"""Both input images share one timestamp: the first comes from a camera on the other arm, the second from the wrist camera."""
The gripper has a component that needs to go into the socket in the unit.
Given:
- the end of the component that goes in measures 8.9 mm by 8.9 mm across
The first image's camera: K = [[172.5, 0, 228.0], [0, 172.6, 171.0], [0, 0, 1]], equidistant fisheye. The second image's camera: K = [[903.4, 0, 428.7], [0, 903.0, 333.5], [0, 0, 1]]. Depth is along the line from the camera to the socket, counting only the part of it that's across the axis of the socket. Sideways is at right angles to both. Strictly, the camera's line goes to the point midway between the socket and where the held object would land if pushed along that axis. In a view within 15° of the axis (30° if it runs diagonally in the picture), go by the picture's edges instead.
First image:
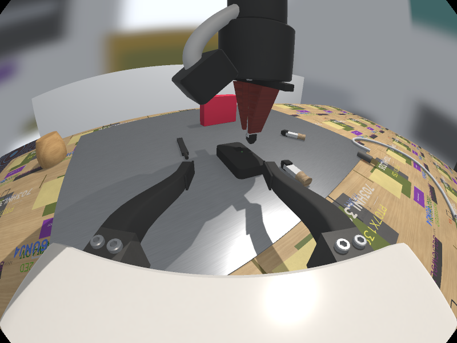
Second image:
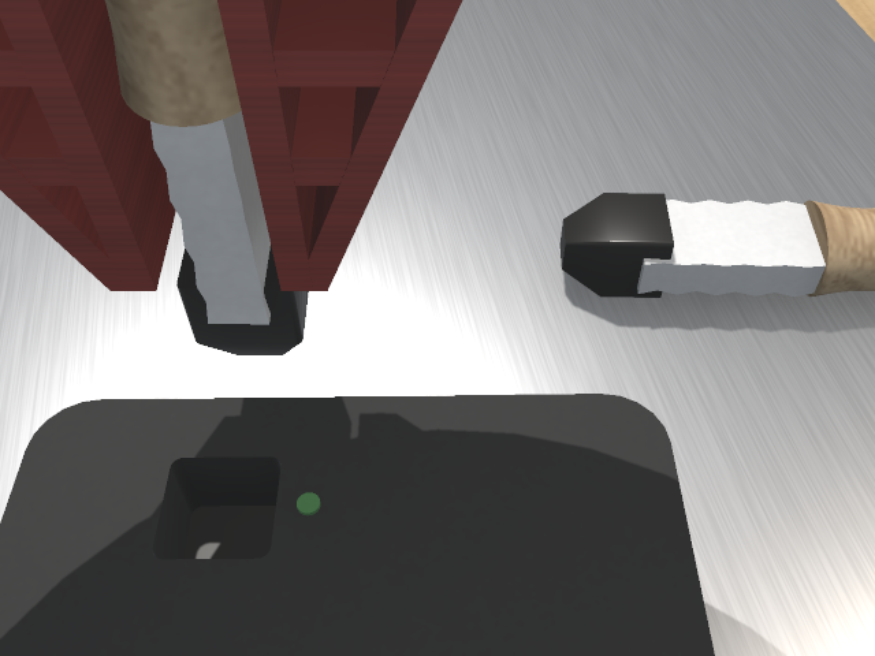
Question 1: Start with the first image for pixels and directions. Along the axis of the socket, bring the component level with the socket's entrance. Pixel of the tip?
(250, 148)
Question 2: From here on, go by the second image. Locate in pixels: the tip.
(262, 336)
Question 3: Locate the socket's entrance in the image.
(218, 506)
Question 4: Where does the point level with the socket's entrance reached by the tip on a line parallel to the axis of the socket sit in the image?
(274, 381)
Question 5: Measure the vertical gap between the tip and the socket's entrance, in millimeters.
7 mm
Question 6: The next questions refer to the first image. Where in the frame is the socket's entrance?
(238, 149)
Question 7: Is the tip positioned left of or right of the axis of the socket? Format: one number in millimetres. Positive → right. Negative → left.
+13
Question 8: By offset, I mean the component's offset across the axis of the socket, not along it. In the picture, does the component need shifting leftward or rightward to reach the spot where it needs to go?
It needs shifting leftward.
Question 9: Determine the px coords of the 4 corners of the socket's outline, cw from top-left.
(232, 147), (240, 146), (244, 150), (236, 151)
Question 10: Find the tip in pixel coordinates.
(250, 143)
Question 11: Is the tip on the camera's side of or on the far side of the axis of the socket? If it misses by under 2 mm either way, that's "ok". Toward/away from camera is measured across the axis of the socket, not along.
Far side
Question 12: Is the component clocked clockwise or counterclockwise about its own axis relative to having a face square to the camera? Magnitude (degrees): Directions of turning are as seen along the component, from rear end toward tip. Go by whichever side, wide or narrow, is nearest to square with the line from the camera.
Unclear from this view: somewhere between 3° clockwise and 55° counterclockwise. I'd look again from closer, or from another side.
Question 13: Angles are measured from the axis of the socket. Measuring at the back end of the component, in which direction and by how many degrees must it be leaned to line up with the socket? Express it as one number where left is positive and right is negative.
-2°
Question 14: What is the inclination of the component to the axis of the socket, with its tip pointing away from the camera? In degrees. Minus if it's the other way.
+2
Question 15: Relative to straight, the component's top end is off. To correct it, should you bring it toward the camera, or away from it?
away
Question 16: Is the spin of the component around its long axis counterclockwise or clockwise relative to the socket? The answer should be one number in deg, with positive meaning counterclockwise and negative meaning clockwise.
0
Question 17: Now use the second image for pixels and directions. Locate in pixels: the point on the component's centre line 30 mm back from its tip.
(193, 44)
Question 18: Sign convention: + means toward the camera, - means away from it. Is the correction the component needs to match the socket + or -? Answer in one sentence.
The correction is +.
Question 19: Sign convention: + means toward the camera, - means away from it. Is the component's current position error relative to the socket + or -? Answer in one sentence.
The error is -.
